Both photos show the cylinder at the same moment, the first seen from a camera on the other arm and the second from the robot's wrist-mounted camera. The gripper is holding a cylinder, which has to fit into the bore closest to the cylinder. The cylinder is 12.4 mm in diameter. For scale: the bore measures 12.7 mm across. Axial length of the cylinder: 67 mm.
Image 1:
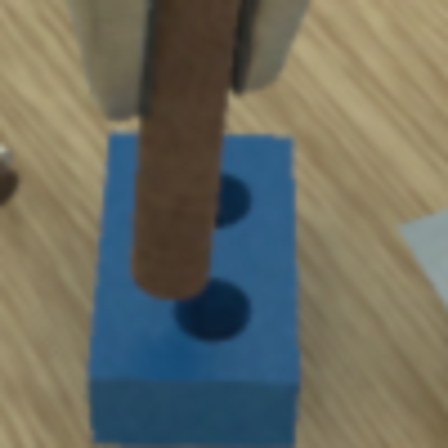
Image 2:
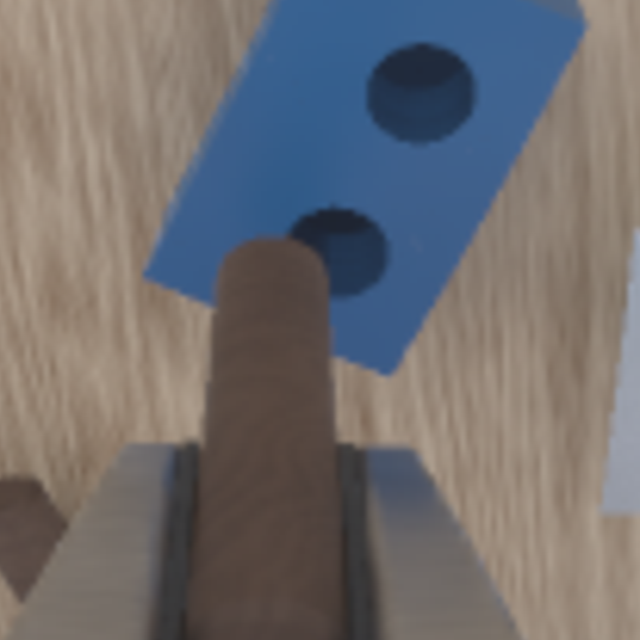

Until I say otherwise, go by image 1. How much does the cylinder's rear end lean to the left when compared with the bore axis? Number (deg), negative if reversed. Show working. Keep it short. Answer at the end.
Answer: Tip at (169, 274)
50 mm back along its center line: (189, 34)
If it were straight, that would be at (166, 42)
The difference has a component of 23.2 px to the right
At about 7.4 px/mm, that's 23.2 / 7.4 = 3.1 mm
Its rear end leans asin(3.1 / 50) = 4° that way, so its tip points to the left
So: -4
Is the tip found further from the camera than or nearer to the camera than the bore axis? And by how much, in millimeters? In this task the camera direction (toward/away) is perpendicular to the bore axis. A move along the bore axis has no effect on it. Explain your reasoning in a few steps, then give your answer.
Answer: Image 1: tip at (169, 274), bore at (212, 309)
Image 2: tip at (272, 278), bore at (335, 253)
Let g be the gap along the axis, d the offset away from image 1's camera, and s the offset to the right in image 1
s ≈ -6.9 mm
In image 1 it looks 5.3 mm out along the axis: 0.6 g + 0.8 d + 0.02 s = 5.3
In image 2 it looks 3.5 mm out along the axis: 0.46 g - 0.84 d + 0.29 s = 3.5
Solving: g = 10.3 mm, d = -0.9 mm
So: nearer, 0.9 mm
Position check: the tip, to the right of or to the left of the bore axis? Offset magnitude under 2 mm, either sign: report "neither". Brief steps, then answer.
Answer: Tip at (169, 274), bore at (212, 309)
Gap along the axis ≈ 10.2 mm
Pushed straight in, it lands at (170, 314)
Its miss has a component of 42.7 px to the left
Scale that way ≈ 6.22 px/mm
Offset = 42.7 / 6.22 = 6.9 mm
So: left
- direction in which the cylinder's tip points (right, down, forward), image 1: [-0.07, 0.76, 0.65]
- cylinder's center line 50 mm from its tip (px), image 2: (267, 537)
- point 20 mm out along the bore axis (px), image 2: (328, 334)
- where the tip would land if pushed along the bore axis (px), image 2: (278, 239)
